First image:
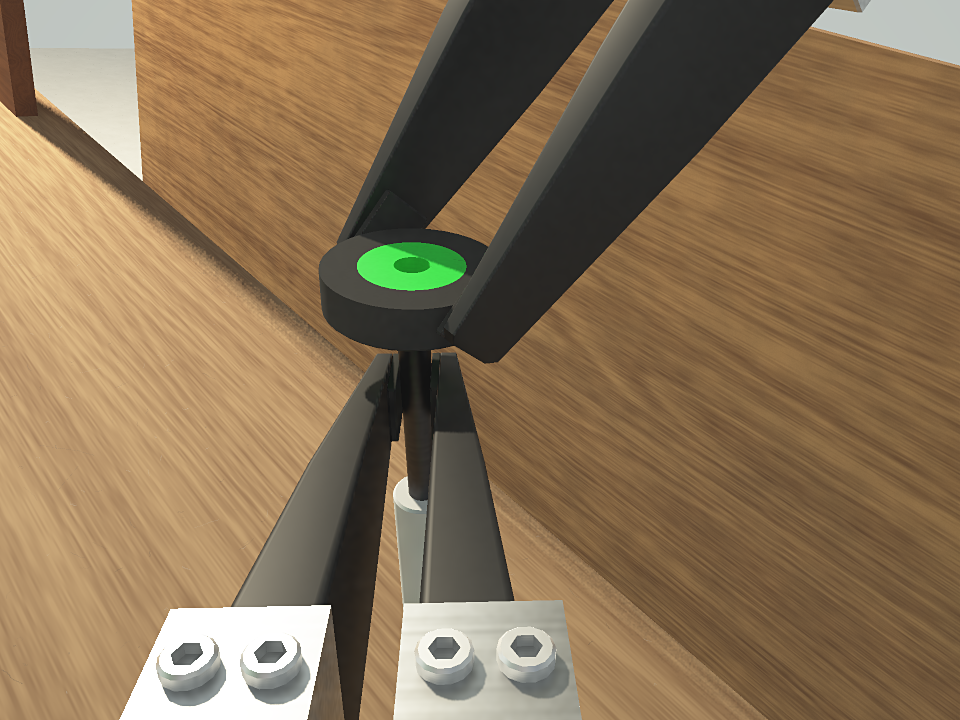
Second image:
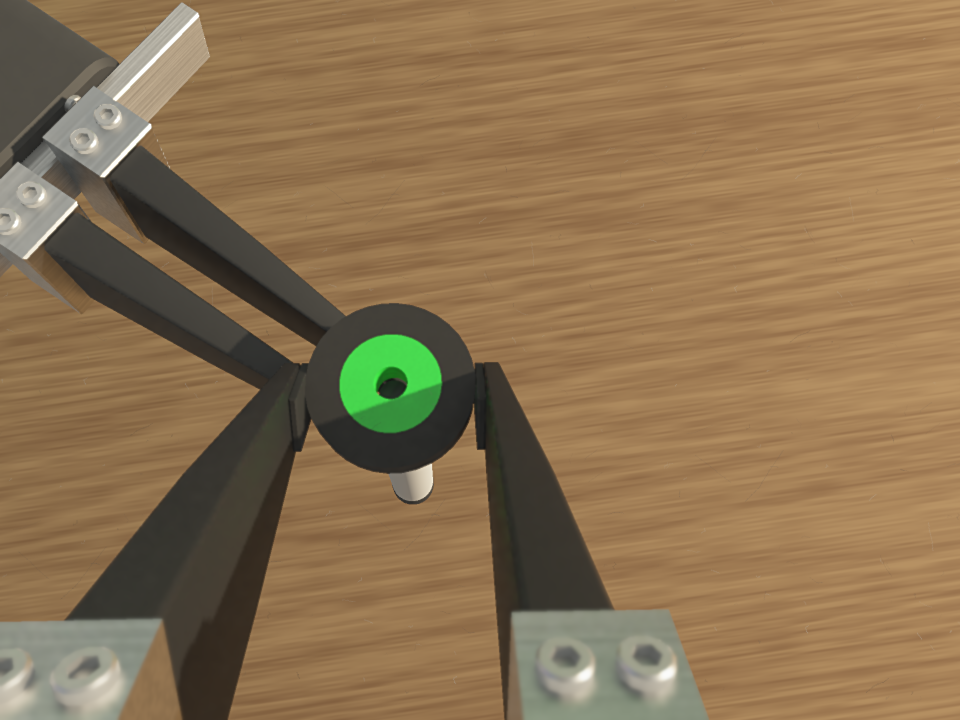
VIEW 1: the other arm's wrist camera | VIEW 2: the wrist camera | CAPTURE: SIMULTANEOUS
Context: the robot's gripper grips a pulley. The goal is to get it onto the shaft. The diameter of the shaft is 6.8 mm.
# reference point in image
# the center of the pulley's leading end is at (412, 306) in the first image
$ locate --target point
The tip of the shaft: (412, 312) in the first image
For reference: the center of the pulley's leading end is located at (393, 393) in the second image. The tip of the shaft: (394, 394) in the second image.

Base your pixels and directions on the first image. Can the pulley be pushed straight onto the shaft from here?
Not yet. Swing the pulley's rear end 2.6 deg to the left, pivoting on its leading end. Then slide it straight on.
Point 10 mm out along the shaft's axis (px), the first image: (409, 268)
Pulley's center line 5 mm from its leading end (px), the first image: (412, 284)
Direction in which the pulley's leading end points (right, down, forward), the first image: [-0.04, 0.85, 0.53]
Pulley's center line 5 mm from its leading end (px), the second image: (392, 387)
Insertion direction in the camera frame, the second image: [-0.04, 0.34, 0.94]
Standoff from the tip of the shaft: 1.5 mm
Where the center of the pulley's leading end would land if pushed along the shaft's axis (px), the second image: (394, 395)
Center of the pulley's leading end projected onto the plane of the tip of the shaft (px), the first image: (412, 312)
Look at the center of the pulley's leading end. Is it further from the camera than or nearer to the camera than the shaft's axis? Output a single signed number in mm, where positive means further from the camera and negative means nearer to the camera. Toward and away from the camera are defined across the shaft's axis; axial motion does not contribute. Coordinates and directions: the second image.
-0.1
